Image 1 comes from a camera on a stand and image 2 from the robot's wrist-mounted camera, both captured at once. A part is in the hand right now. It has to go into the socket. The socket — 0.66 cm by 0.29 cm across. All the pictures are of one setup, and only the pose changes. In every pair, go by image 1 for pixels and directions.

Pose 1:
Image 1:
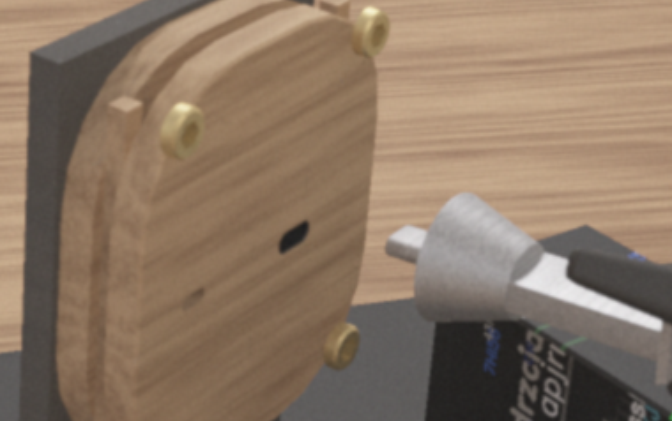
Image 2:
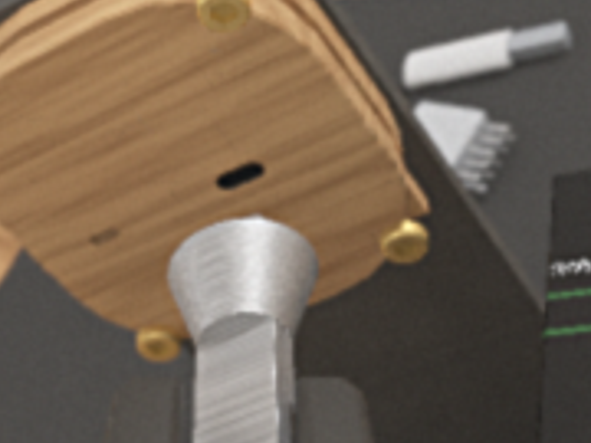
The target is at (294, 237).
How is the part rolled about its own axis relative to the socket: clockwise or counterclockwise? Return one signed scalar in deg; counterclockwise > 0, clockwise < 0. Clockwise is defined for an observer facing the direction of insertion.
-0.4
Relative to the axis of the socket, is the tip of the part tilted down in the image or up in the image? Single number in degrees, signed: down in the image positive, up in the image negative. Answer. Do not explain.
3.2
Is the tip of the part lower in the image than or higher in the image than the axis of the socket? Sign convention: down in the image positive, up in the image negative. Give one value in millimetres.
-5
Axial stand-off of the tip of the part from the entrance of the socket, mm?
14 mm

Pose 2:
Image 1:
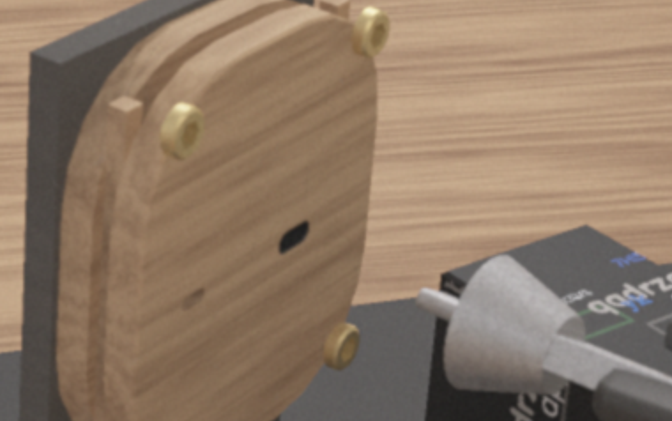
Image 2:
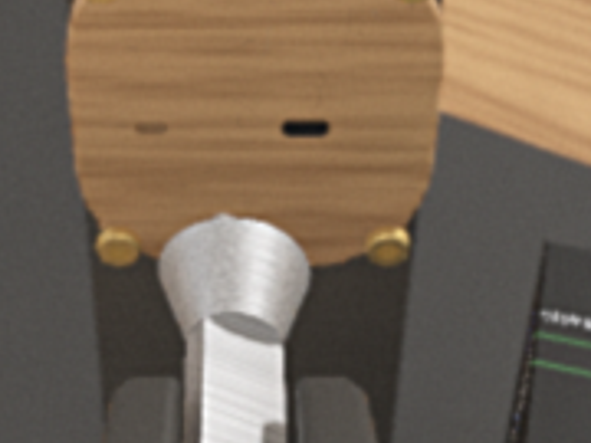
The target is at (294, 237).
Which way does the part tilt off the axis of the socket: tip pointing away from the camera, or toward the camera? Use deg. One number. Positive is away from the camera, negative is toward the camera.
0.0
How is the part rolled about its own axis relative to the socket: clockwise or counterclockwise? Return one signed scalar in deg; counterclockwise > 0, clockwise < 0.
-29.7
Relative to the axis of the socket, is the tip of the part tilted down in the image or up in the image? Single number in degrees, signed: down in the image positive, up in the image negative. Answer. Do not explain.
0.0
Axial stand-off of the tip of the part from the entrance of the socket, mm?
25 mm

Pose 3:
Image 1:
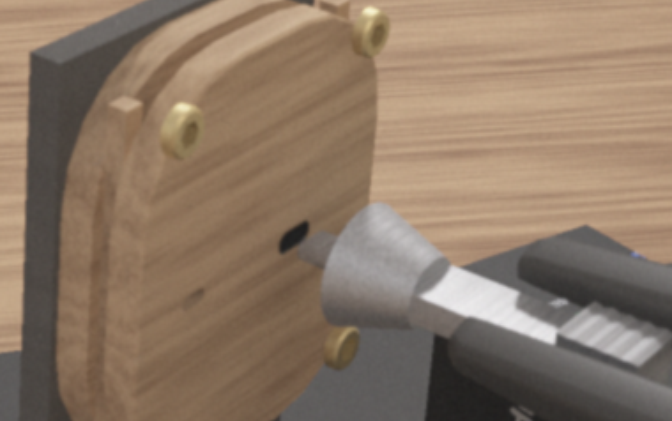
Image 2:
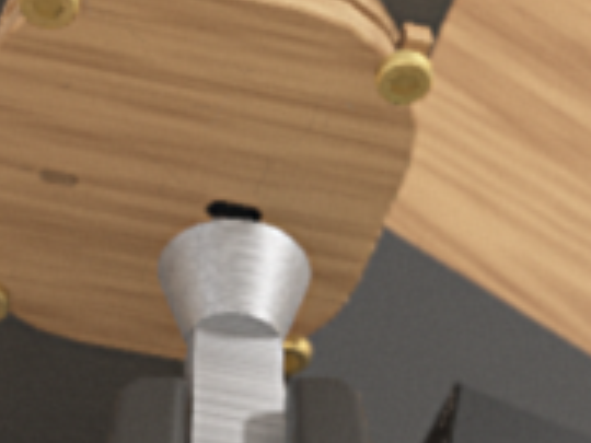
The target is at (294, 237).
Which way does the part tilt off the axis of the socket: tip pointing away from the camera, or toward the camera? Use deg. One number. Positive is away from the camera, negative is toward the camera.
0.0
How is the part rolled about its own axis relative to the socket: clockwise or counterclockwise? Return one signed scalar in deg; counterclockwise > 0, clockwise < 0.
0.0
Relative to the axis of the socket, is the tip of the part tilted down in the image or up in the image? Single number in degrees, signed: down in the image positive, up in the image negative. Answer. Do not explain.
0.0
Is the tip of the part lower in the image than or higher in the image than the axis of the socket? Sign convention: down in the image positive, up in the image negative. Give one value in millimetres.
0
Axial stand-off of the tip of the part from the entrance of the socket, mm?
3 mm

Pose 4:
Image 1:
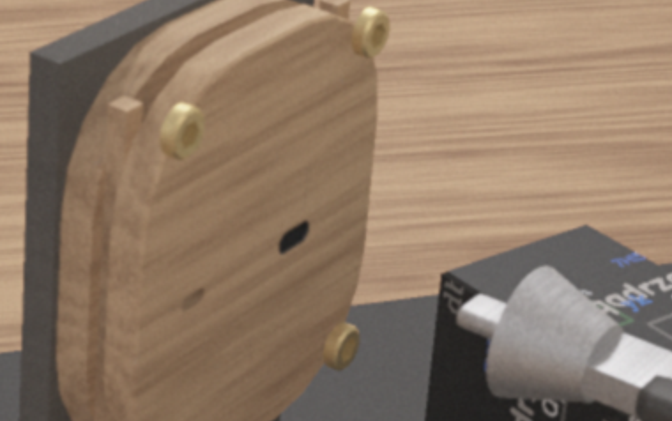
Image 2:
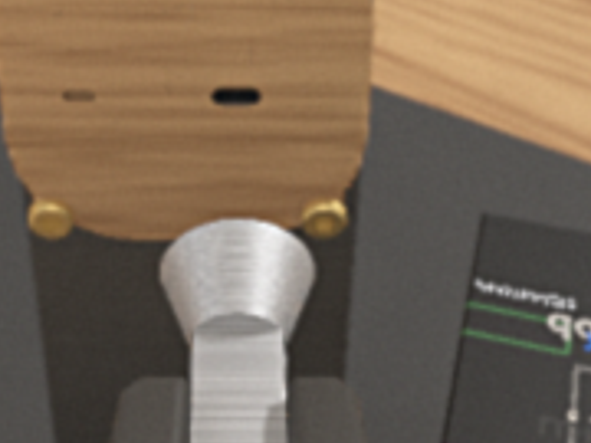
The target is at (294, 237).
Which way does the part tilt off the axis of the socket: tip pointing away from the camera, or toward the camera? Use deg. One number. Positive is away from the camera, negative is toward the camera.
-0.1
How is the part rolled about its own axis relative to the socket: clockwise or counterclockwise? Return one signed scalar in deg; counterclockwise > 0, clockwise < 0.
0.0
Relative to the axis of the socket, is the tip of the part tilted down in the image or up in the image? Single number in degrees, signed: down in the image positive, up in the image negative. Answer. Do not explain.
0.1
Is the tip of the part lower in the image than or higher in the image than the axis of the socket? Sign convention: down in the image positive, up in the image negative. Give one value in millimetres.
0
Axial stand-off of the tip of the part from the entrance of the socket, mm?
26 mm

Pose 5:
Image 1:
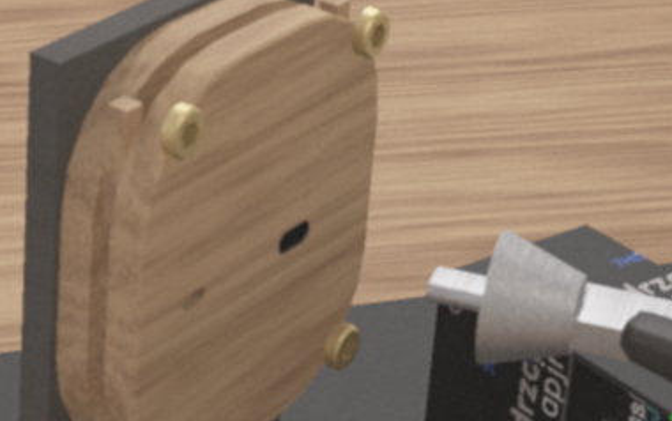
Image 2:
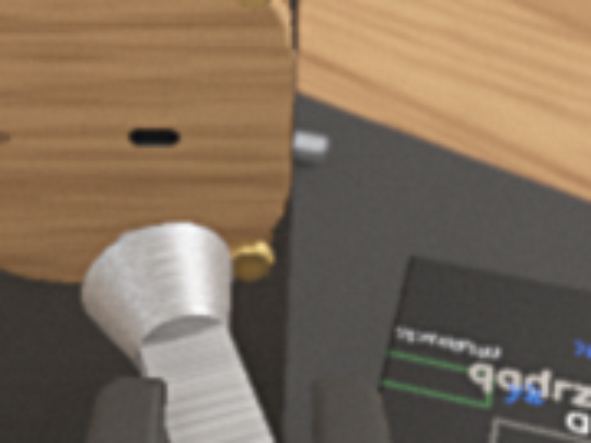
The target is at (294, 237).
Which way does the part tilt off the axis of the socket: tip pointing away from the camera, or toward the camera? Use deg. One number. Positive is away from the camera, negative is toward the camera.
-14.6
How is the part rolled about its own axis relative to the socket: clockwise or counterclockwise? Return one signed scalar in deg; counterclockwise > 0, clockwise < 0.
0.0
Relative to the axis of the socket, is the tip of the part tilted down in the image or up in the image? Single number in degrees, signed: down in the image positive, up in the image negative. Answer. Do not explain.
9.6
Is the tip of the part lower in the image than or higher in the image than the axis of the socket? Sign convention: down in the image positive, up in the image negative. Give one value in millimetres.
-1
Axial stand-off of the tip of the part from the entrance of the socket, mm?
20 mm
